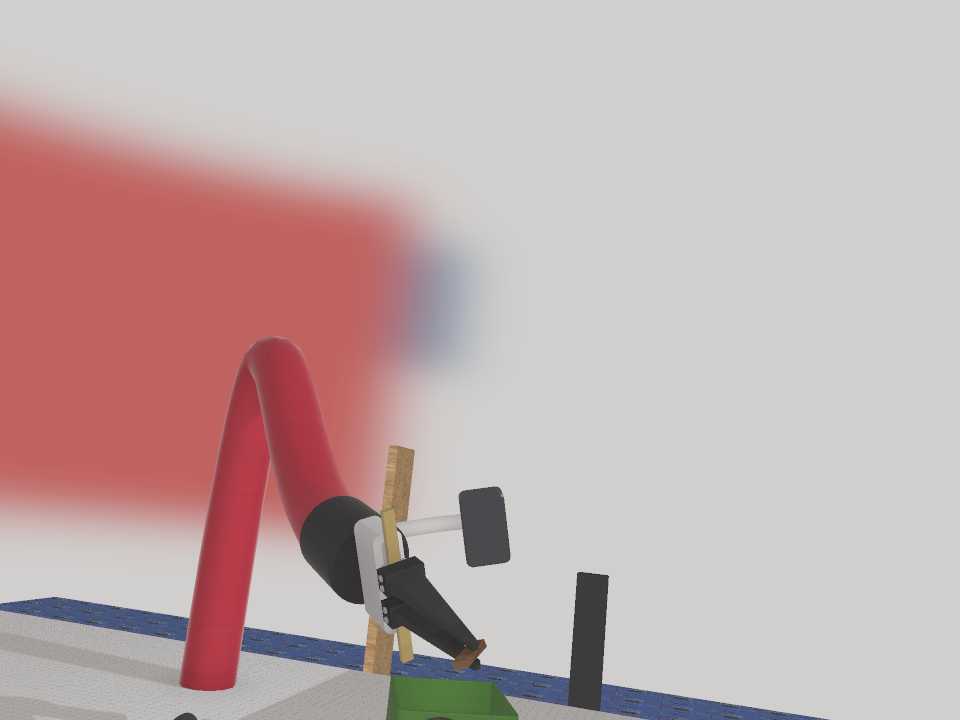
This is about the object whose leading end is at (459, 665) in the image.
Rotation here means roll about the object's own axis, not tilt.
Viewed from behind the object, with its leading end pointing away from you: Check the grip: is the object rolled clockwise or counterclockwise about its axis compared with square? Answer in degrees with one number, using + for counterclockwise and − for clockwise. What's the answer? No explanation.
-19

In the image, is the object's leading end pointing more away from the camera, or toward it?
toward
